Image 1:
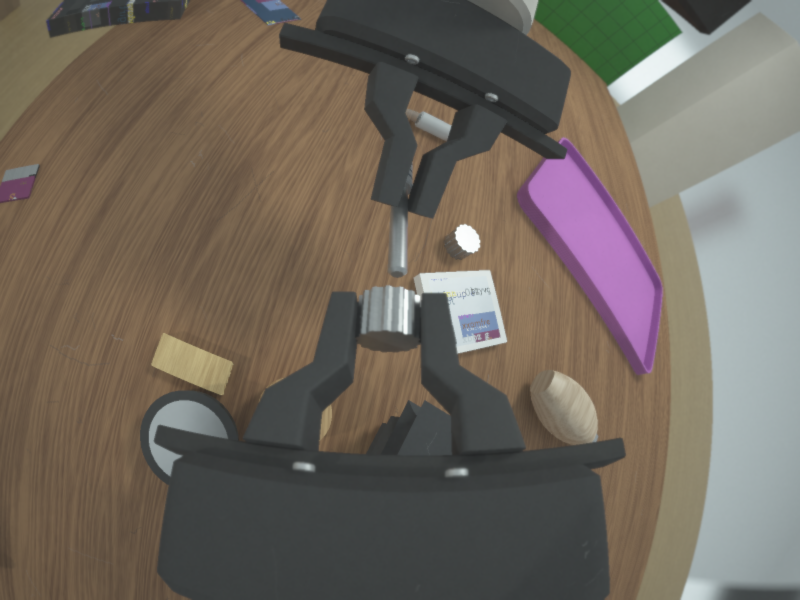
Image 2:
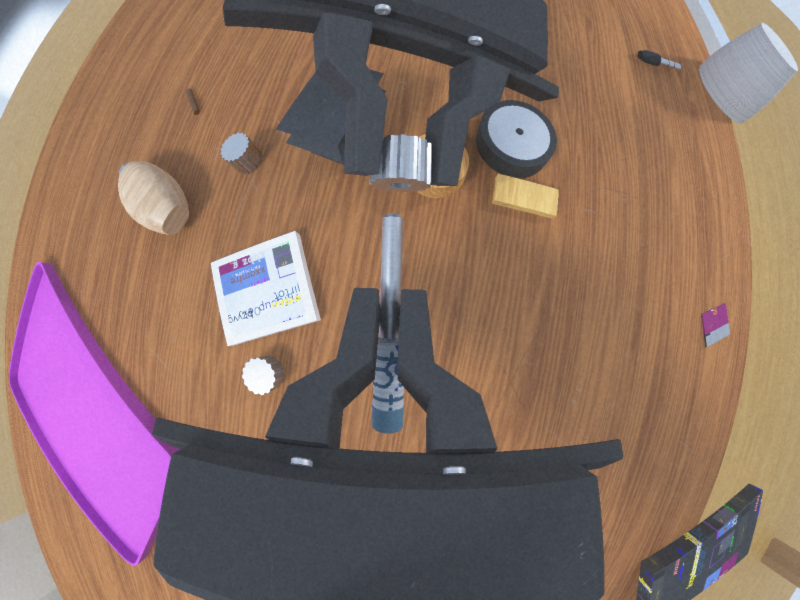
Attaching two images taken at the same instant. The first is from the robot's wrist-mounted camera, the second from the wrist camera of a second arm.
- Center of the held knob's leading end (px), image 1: (389, 301)
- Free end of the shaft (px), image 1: (397, 274)
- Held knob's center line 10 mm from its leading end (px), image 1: (388, 329)
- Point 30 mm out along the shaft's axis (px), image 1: (395, 359)
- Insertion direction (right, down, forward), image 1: [0.02, -0.89, 0.46]
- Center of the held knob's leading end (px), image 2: (400, 185)
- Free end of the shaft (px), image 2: (393, 214)
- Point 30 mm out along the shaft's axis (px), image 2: (396, 129)
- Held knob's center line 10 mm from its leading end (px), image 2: (401, 157)
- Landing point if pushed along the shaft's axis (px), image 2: (399, 215)
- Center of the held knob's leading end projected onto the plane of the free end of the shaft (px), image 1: (390, 274)
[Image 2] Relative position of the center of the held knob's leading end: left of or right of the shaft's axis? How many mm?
Right, 2.0 mm
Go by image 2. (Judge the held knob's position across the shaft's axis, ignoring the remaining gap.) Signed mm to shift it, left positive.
2.0 mm
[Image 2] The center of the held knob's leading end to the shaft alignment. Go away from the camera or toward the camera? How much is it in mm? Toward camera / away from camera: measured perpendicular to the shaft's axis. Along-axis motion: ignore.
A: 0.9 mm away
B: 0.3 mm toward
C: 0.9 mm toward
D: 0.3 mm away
C
